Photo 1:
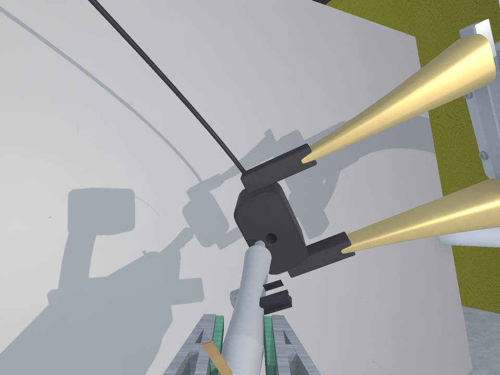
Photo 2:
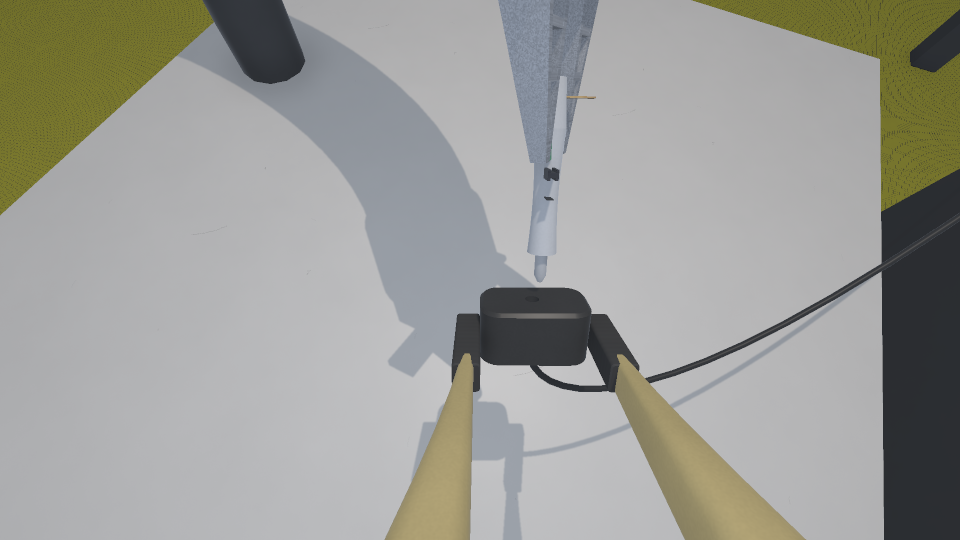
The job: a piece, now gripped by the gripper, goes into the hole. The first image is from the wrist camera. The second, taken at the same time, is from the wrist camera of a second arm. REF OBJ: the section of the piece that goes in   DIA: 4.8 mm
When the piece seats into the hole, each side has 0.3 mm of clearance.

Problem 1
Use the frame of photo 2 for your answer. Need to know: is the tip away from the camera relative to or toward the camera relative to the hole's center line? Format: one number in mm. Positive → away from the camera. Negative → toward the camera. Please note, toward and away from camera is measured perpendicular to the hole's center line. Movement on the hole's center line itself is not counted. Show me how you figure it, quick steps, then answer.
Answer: Photo 2: tip at (539, 281), hole at (532, 299)
Photo 1: tip at (260, 242), hole at (271, 238)
Let g be the gap along the axis, d the offset away from photo 2's camera, and s the offset to the right in photo 2
s ≈ 2.5 mm
In photo 2 it looks 7.3 mm out along the axis: 0.9 g + 0.45 d = 7.3
In photo 1 it looks -5.1 mm across the axis (right is positive): -0.97 d - 0.23 s = -5.1
Solving: g = 5.8 mm, d = 4.7 mm
Answer: 4.7

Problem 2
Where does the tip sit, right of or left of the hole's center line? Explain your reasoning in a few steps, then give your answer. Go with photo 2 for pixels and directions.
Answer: Tip at (539, 281), hole at (532, 299)
Gap along the axis ≈ 5.8 mm
Pushed straight in, it lands at (538, 294)
Its miss has a component of 6.2 px right
Scale that way ≈ 2.49 px/mm
Offset = 6.2 / 2.49 = 2.5 mm
Answer: Right

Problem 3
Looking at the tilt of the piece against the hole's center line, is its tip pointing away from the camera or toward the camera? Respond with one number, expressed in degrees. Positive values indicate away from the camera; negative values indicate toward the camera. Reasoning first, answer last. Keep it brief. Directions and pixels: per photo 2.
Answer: If it were straight, the piece would be seen about 66° from end-on
It's seen about 70° from end-on
Its tail end leans 70 - 66 = 4° away from the camera, so its tip points toward the camera
Answer: -4

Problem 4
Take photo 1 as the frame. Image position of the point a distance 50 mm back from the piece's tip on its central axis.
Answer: (246, 326)

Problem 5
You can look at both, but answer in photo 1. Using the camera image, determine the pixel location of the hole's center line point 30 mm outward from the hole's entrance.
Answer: (273, 275)

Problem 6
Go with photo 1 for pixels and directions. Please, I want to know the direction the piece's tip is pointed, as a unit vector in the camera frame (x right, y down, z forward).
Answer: [0.12, -0.32, 0.94]

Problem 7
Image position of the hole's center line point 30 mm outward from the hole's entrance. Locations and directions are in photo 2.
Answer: (536, 226)

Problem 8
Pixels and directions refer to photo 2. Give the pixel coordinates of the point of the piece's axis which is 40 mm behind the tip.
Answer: (546, 180)

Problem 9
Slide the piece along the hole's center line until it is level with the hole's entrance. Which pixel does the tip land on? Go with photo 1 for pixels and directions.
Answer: (260, 236)

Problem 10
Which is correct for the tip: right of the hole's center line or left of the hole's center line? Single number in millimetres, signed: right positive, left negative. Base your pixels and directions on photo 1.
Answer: -5.2
